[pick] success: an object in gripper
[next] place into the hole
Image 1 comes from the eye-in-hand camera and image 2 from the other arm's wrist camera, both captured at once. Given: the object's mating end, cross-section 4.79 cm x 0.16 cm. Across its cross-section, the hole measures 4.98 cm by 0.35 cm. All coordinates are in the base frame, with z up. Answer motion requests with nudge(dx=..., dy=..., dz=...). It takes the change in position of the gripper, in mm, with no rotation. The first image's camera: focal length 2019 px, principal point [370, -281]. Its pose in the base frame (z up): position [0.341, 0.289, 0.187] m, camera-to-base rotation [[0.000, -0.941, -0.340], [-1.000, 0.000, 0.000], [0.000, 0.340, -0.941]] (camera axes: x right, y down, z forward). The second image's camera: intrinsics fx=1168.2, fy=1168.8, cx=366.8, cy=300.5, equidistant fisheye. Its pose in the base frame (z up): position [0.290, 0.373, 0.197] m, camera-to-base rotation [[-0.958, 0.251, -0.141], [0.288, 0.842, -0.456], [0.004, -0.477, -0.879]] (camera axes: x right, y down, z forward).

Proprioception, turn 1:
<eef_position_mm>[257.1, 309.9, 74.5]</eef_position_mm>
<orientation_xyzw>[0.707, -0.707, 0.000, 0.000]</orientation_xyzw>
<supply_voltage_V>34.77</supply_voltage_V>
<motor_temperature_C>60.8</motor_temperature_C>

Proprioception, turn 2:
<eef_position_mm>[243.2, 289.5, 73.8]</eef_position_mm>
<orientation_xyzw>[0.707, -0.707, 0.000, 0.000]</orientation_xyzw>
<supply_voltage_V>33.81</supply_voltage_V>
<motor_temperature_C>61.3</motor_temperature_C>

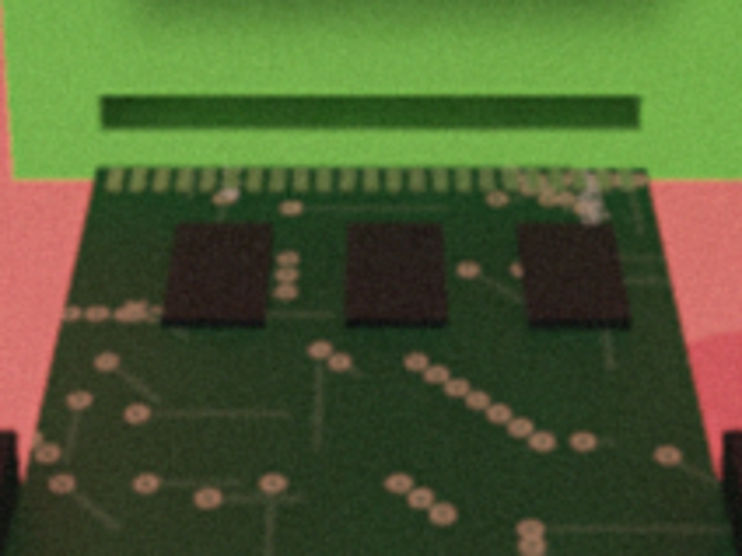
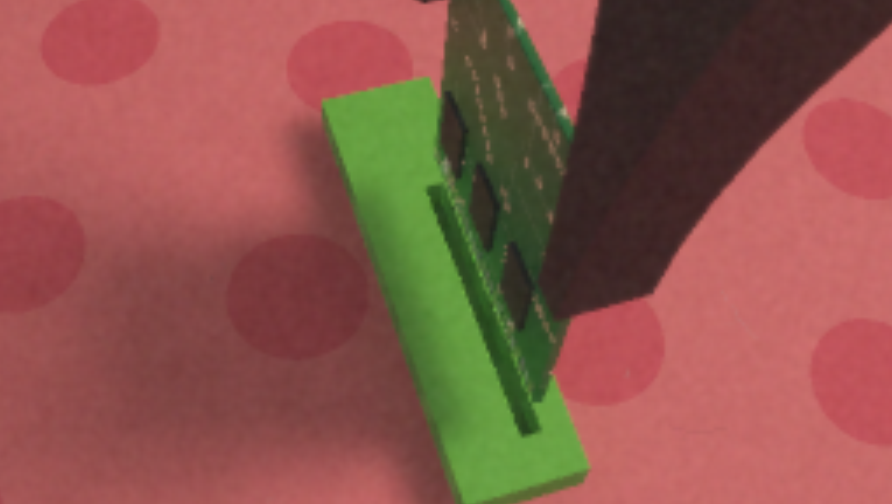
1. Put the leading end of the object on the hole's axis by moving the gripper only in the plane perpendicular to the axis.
nudge(dx=0.1, dy=0.0, dz=0.0)
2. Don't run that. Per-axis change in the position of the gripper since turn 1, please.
[-13.9, -20.4, -0.7]
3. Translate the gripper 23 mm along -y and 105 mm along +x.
nudge(dx=105.0, dy=-23.0, dz=0.0)
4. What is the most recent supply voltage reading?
33.81 V
